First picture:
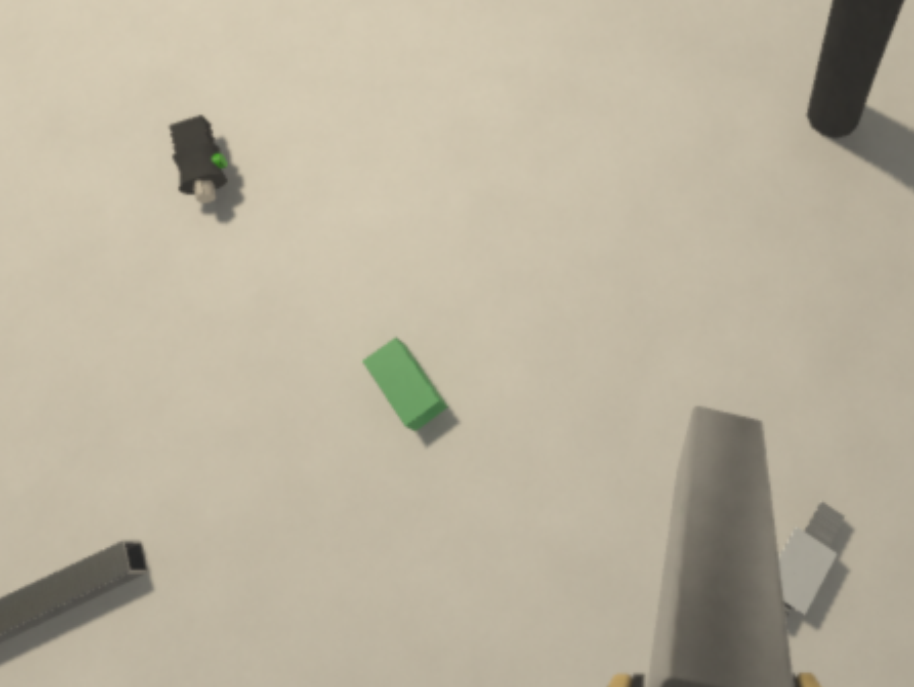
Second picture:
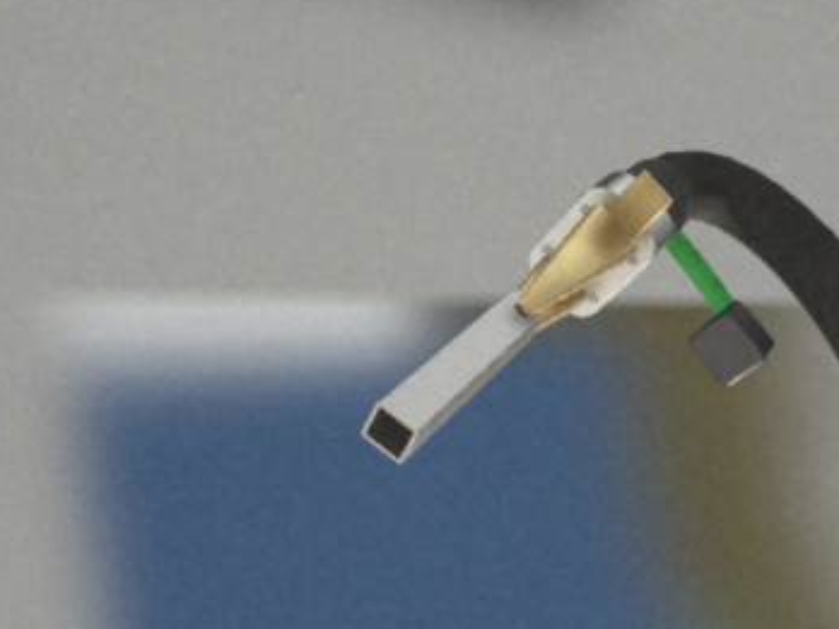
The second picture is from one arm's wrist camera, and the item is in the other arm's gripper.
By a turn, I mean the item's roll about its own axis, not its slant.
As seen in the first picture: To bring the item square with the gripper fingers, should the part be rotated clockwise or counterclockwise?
Counterclockwise
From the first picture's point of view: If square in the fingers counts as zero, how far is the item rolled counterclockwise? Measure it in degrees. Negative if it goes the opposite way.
-12
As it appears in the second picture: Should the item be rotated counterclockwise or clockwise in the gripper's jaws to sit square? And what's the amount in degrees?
Clockwise, 12 deg
